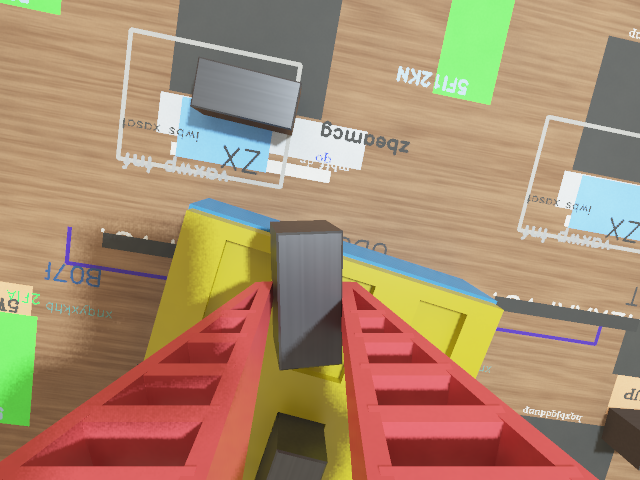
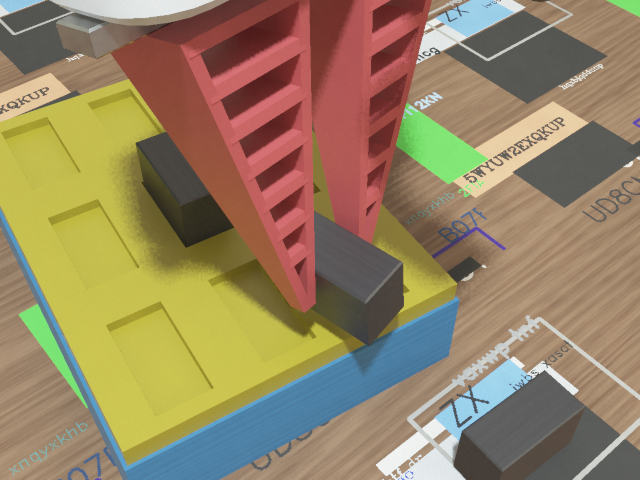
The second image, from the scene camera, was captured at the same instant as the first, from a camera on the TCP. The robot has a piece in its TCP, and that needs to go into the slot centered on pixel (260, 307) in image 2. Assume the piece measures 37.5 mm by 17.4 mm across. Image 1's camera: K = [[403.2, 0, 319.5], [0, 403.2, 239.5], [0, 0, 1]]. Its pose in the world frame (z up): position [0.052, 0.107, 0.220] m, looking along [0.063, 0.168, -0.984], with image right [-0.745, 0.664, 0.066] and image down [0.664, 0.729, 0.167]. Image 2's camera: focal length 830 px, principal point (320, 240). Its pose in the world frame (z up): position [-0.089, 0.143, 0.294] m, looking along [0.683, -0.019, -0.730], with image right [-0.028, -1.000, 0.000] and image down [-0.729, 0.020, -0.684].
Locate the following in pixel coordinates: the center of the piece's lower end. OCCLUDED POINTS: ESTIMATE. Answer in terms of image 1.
(298, 278)

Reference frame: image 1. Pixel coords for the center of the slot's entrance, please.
(333, 328)

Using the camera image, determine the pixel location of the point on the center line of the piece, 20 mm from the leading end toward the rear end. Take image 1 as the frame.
(308, 298)

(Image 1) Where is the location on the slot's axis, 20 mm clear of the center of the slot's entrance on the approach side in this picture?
(339, 353)

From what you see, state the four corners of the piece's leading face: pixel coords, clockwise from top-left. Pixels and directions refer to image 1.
(271, 223), (323, 221), (323, 330), (274, 334)

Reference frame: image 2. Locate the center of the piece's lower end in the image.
(338, 296)

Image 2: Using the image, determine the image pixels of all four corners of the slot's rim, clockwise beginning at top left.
(207, 280), (257, 258), (316, 337), (264, 363)

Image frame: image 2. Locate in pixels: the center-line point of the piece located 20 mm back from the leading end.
(333, 257)

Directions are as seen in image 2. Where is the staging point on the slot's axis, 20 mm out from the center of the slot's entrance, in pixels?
(257, 266)

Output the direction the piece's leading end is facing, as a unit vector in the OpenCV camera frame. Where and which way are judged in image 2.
[0.09, 0.61, 0.79]

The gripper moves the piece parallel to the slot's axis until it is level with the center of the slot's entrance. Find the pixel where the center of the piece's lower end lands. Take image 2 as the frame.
(337, 319)

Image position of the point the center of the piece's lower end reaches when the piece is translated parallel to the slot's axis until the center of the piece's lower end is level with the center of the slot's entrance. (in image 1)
(298, 270)

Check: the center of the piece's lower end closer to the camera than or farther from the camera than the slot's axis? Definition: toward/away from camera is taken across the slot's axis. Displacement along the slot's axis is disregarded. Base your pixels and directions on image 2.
Closer

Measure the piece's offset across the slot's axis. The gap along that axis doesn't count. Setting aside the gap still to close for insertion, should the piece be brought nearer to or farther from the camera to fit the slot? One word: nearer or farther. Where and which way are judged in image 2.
farther

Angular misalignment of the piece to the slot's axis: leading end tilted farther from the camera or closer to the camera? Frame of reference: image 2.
Farther

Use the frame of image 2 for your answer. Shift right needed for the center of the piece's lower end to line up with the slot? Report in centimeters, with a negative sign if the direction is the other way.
-2.5

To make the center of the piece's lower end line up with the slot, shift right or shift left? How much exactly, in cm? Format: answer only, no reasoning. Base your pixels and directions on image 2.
Left, 2.5 cm

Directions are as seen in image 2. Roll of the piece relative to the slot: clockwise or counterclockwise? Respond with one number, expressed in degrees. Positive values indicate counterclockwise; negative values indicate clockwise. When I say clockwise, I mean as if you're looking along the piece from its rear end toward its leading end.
19

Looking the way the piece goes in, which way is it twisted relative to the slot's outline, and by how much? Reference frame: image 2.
Counterclockwise, 19°

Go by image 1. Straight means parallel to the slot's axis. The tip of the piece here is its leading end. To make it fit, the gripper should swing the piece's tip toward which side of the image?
Right

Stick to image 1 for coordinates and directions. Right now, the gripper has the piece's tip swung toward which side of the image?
Left
